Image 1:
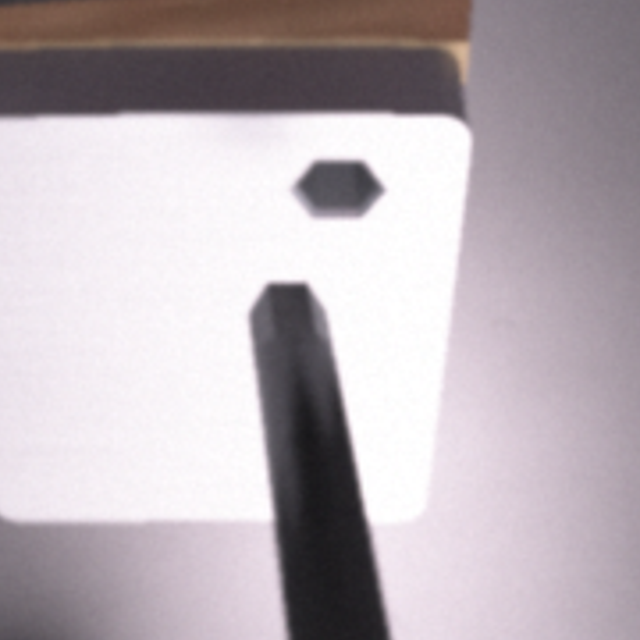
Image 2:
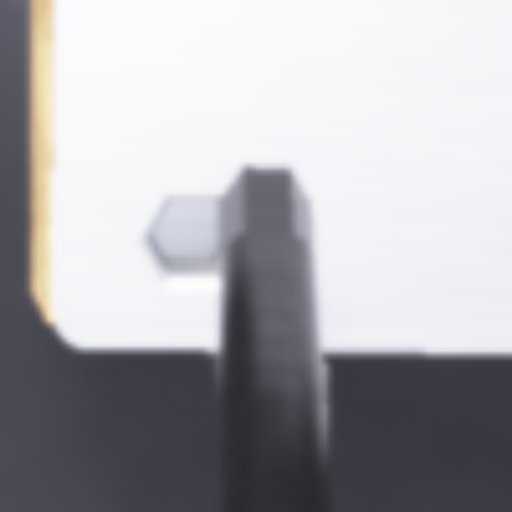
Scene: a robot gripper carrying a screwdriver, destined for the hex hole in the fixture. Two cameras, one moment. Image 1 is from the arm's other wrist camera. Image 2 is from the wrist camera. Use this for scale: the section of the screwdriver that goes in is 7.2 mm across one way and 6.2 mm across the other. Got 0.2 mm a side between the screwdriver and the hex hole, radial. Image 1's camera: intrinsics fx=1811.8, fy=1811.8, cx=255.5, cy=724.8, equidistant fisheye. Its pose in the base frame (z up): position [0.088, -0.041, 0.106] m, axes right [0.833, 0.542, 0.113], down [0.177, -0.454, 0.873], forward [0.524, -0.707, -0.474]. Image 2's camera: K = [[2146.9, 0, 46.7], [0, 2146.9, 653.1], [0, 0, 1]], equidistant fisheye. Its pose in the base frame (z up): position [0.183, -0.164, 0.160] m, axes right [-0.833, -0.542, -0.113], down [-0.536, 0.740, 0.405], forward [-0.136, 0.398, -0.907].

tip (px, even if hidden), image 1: (286, 309)
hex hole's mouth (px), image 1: (337, 189)
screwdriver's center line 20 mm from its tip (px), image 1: (306, 431)
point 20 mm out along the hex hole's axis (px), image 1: (344, 358)
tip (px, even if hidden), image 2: (265, 198)
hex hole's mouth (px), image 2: (194, 241)
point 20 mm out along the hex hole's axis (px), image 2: (213, 304)
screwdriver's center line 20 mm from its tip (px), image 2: (270, 347)
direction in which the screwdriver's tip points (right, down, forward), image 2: [0.06, -0.68, 0.73]
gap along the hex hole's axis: 9 mm
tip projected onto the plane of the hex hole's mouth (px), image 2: (253, 173)
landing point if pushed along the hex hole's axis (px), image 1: (285, 233)
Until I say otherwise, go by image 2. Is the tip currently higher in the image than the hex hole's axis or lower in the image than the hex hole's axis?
higher
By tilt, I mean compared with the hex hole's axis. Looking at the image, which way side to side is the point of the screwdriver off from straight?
Right
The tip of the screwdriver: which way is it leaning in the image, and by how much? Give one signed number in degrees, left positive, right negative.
-4°
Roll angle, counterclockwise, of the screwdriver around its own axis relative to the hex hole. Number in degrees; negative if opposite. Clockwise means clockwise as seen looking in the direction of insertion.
0
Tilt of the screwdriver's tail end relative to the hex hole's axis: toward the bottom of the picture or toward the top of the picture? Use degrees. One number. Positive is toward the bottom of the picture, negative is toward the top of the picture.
19
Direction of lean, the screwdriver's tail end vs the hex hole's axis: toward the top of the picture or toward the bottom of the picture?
down
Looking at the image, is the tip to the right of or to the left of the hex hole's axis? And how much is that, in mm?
5 mm right
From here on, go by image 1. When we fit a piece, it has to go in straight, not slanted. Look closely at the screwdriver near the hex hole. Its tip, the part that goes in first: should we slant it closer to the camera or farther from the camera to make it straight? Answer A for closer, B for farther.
A
